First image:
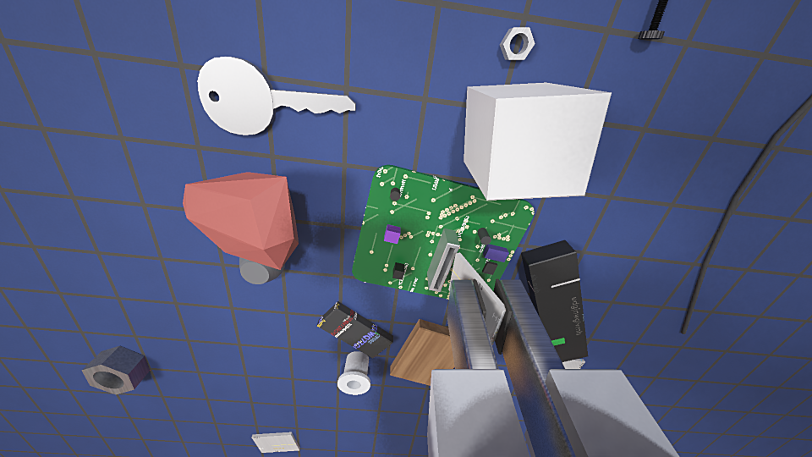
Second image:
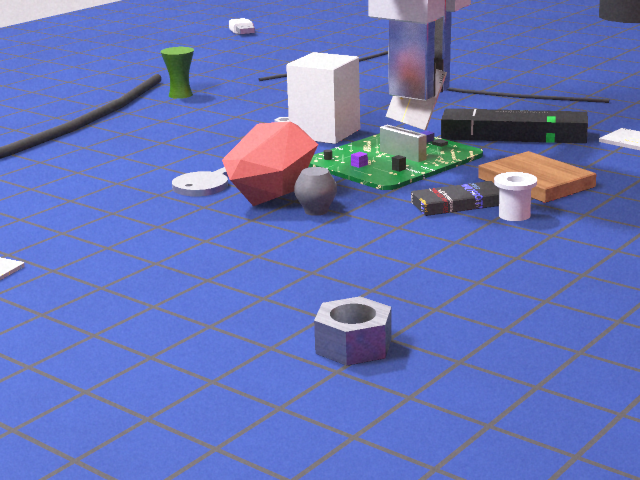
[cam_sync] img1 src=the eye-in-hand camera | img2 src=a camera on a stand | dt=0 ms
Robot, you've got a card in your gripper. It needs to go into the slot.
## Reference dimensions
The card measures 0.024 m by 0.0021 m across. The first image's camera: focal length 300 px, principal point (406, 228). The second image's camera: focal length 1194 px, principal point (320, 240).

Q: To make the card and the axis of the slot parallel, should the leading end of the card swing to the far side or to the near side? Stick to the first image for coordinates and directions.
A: Far side
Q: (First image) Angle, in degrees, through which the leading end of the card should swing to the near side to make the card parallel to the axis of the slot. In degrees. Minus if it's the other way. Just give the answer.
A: -16
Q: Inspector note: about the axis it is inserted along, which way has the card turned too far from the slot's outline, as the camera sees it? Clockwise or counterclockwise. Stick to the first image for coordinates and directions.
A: counterclockwise
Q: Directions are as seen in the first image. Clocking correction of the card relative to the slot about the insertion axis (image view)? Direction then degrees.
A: CW 15 deg
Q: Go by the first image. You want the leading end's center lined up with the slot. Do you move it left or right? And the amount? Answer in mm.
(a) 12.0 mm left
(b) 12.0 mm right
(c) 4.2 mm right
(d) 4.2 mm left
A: d
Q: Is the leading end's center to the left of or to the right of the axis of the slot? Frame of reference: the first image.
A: Right
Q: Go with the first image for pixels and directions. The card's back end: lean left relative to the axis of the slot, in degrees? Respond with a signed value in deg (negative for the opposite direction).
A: -21
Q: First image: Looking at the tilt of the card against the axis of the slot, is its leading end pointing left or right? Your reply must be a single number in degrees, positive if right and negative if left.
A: -21
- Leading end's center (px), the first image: (453, 271)
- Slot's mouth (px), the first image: (443, 269)
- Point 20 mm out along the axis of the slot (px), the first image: (449, 299)
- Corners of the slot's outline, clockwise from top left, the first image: (450, 247), (455, 248), (438, 289), (433, 288)
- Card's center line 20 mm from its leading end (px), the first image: (479, 305)
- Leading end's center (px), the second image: (405, 123)
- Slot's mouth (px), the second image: (402, 130)
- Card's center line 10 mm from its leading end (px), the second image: (412, 105)
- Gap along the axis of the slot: 2.5 mm
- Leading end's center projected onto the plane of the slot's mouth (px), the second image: (405, 128)
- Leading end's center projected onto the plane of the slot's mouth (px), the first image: (452, 268)
